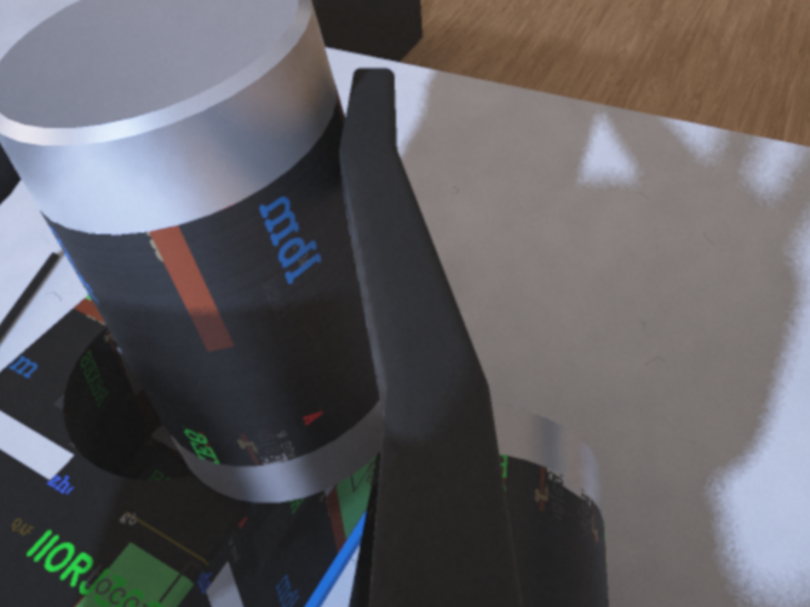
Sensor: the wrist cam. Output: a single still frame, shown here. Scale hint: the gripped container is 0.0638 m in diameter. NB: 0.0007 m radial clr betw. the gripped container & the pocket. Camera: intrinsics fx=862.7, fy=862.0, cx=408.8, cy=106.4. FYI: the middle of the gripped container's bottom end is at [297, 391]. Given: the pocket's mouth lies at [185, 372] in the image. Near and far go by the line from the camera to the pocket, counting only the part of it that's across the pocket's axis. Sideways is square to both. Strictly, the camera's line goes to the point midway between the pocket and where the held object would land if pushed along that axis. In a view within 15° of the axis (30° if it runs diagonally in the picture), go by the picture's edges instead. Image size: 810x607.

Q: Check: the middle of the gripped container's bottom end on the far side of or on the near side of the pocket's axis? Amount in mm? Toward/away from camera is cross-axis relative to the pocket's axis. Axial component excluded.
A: near side, 21.9 mm
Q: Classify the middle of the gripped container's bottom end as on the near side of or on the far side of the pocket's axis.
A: near side
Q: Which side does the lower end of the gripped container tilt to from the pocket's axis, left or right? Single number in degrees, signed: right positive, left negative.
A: 7
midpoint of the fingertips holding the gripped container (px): [204, 95]
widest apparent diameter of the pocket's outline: 252 px
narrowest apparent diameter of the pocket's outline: 178 px
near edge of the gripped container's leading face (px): [328, 485]
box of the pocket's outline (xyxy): [63, 286, 302, 479]
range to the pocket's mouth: 25.7 cm
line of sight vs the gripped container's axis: 41°
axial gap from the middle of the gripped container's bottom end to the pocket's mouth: 4.0 mm
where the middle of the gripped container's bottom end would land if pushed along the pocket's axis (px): [299, 400]
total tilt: 8°
